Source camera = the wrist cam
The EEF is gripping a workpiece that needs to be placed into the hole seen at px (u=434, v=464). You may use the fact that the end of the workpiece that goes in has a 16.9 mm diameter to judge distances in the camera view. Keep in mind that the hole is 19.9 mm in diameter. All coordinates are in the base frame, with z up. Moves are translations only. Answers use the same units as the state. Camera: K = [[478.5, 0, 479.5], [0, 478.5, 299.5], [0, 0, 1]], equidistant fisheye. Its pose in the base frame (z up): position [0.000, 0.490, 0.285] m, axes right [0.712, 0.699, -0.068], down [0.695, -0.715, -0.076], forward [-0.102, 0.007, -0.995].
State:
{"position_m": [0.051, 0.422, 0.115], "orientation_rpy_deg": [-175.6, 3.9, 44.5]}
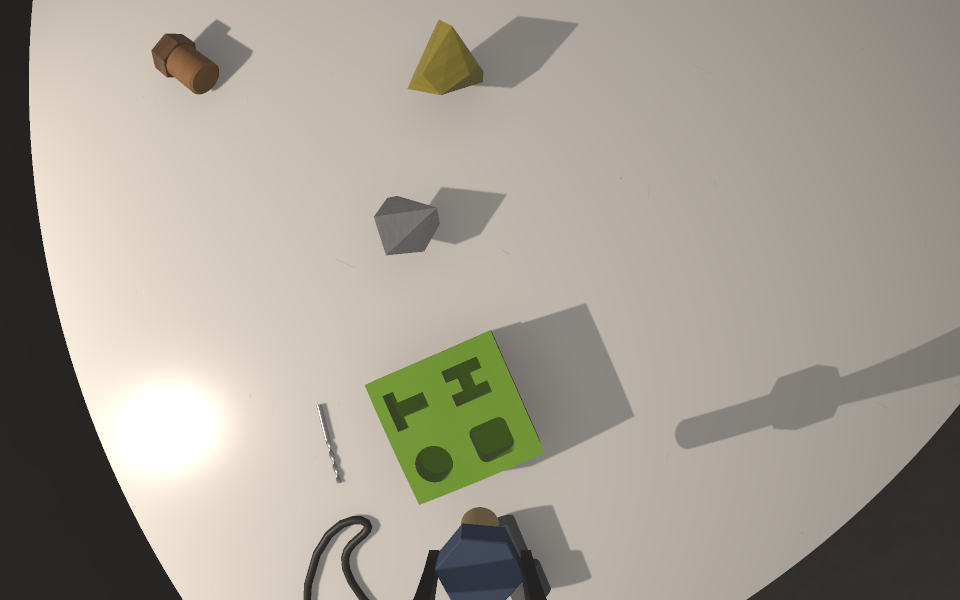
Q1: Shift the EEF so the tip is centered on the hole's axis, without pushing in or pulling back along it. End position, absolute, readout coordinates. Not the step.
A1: [0.021, 0.419, 0.116]
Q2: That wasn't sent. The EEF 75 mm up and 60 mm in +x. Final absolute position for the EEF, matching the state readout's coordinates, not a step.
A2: [0.111, 0.422, 0.190]
